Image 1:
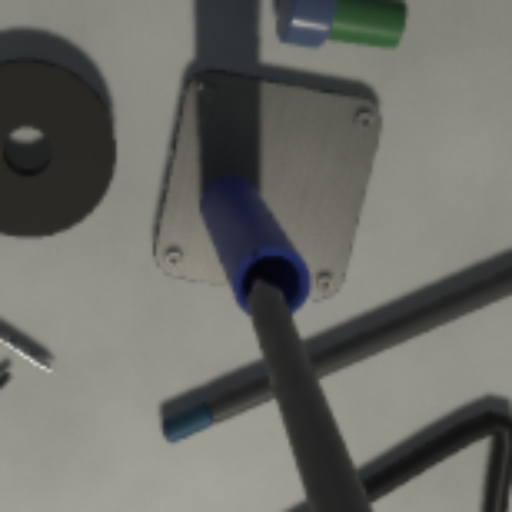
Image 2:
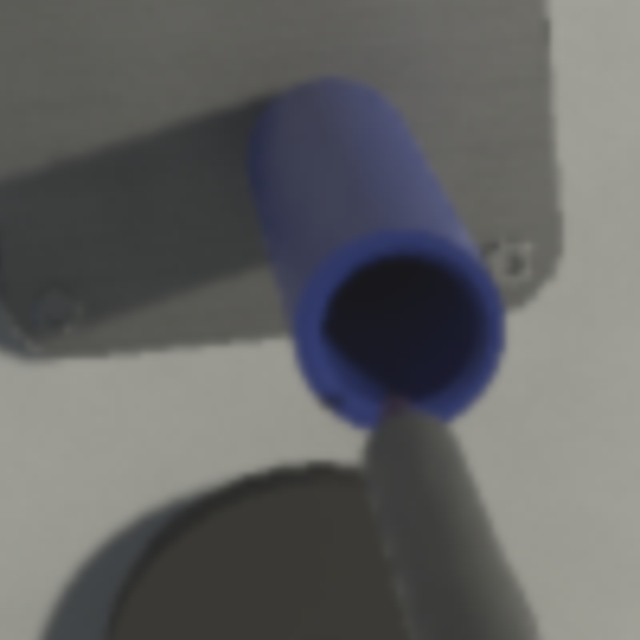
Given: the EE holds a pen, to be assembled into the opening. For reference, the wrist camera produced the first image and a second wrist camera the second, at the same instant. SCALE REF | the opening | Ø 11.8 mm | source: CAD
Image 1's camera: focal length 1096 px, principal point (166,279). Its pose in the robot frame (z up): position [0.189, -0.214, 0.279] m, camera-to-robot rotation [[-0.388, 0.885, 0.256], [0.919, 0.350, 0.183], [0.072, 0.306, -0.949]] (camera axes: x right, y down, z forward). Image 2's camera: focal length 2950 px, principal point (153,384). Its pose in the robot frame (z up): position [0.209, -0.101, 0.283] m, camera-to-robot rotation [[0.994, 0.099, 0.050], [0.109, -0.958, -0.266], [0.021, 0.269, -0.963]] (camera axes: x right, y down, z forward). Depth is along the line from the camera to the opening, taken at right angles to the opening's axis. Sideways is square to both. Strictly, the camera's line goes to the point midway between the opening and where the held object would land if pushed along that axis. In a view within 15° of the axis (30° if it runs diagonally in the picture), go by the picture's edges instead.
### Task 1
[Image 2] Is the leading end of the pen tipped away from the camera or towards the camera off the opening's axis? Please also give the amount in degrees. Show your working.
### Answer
If it were straight, the pen would be seen about 17° from end-on
It's seen about 19° from end-on
Its rear end leans 19 - 17 = 2° away from the camera, so its leading end points towards the camera
=> Towards, 2°
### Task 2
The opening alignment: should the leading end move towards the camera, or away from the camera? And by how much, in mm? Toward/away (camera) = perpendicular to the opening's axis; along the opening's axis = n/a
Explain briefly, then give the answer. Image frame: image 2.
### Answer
Image 2: leading end at (389,396), opening at (399,333)
Image 1: leading end at (257,279), opening at (271,284)
Let g be the gap along the axis, d the offset away from image 2's camera, and s the offset to the right in image 2
s ≈ -2.4 mm
In image 2 it looks 4.0 mm out along the axis: 0.27 g + 0.96 d + 0.02 s = 4.0
In image 1 it looks -2.2 mm out along the axis: 0.35 g - 0.37 d + 0.86 s = -2.2
Solving: g = 3.1 mm, d = 3.3 mm
=> Towards, 3.3 mm
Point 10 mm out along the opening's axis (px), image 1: (280,300)
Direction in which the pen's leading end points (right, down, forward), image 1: [-0.03, -0.31, 0.95]
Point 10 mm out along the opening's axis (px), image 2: (414,369)
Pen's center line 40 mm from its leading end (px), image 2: (459,599)
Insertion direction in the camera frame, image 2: [-0.02, -0.27, 0.96]
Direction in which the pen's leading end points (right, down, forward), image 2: [-0.03, -0.31, 0.95]
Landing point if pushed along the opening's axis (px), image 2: (385,385)
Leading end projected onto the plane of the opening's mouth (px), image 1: (254,274)
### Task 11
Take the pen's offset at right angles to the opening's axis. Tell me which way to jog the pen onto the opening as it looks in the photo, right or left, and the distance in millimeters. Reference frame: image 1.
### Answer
Right, 2.2 millimeters
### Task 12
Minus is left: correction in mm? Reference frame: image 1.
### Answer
2.2 mm
